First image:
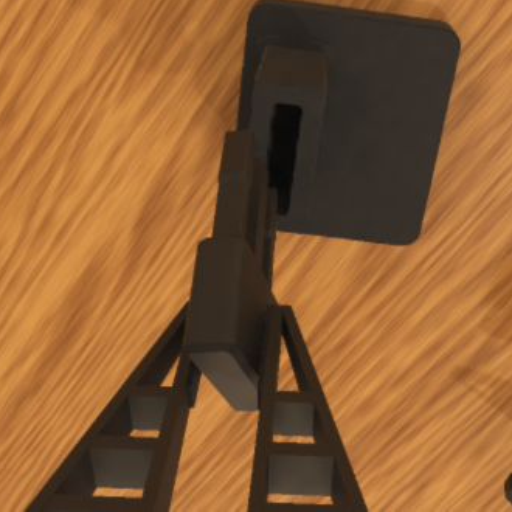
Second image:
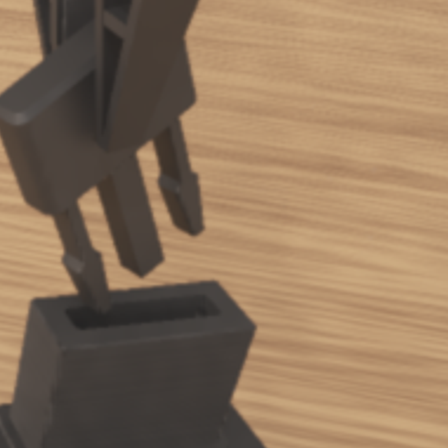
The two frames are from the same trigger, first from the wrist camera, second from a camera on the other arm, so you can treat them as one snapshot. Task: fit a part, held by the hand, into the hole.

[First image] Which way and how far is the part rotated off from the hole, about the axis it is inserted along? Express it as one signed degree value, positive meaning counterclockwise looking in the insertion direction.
+17°
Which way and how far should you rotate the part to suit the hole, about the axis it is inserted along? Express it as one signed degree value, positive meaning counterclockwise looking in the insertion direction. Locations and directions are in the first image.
-17°
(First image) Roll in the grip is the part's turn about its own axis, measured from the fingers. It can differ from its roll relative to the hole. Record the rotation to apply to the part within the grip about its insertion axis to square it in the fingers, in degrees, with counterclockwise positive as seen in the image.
-12°
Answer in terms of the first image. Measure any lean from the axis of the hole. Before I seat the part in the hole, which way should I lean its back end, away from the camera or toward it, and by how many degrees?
Toward the camera, by 27 degrees.
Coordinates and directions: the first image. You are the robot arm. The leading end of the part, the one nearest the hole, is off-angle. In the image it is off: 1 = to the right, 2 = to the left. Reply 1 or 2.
2
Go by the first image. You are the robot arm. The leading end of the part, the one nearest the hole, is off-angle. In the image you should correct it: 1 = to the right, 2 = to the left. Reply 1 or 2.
1
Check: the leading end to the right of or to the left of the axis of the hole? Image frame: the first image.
Left
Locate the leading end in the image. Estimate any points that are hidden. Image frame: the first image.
(253, 164)
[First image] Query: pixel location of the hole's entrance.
(280, 161)
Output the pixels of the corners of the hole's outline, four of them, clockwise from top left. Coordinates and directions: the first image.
(272, 102), (303, 106), (288, 216), (259, 212)
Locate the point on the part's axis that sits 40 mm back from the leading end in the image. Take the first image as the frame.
(234, 366)
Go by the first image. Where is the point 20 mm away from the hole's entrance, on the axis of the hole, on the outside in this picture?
(272, 209)
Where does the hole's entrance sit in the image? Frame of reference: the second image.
(143, 311)
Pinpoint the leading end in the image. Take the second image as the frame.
(143, 265)
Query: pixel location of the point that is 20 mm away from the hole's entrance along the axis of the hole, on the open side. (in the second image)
(172, 201)
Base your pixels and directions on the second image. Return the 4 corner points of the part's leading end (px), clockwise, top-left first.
(80, 300), (183, 216), (206, 228), (102, 315)
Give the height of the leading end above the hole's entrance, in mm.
5.5 mm
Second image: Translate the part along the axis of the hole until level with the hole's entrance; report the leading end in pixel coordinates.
(136, 293)
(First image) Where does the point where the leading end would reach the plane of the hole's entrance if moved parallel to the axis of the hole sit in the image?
(256, 152)
